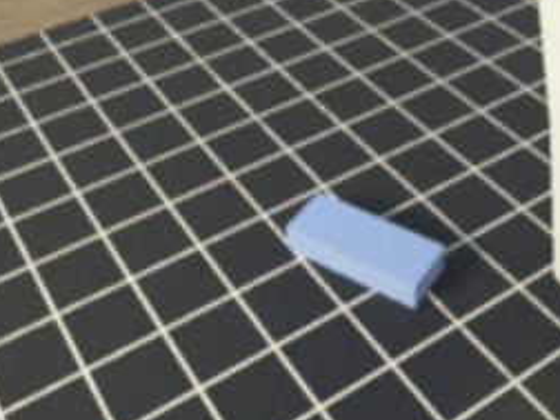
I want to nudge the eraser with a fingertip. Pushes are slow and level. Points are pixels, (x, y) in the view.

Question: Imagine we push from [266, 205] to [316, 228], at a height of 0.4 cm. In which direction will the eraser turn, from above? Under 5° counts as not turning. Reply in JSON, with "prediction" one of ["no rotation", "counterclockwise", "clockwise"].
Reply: {"prediction": "no rotation"}
